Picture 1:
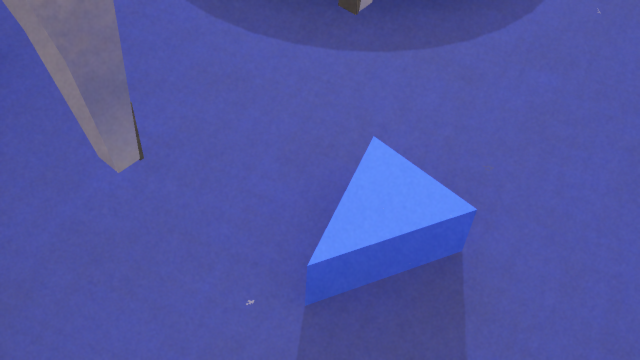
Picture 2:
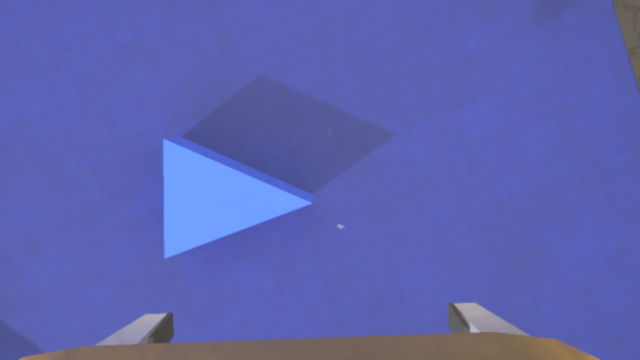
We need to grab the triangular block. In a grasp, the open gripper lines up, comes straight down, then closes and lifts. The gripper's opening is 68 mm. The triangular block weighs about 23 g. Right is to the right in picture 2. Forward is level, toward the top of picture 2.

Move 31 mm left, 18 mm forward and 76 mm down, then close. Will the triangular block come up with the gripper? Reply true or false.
true

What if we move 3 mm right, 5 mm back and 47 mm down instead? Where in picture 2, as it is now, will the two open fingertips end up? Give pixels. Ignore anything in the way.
(220, 284) and (422, 277)

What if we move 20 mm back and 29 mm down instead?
(202, 350) and (423, 342)

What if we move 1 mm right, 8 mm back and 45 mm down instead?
(215, 295) and (419, 288)

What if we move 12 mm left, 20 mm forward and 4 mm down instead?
(129, 241) and (400, 232)

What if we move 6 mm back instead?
(174, 348) and (447, 338)

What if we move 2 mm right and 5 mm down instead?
(187, 316) and (452, 307)
